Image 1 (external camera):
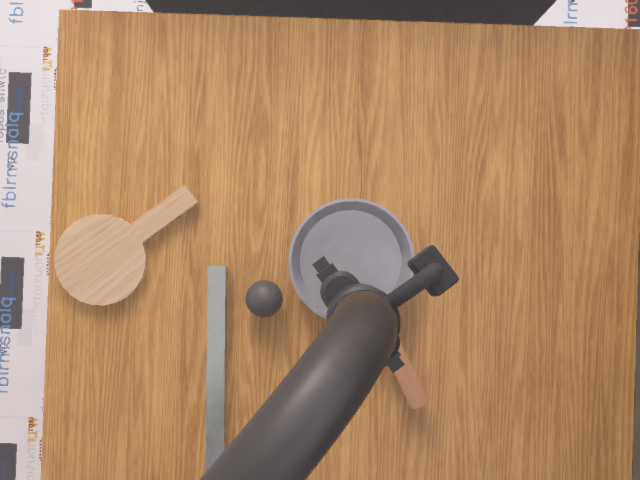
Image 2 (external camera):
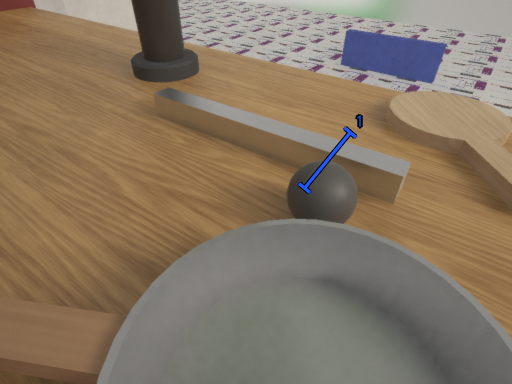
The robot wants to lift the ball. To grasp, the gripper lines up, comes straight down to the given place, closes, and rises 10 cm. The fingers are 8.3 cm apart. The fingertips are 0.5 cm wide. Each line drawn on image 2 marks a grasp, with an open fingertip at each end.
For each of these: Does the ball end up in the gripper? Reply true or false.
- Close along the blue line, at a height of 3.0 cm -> false
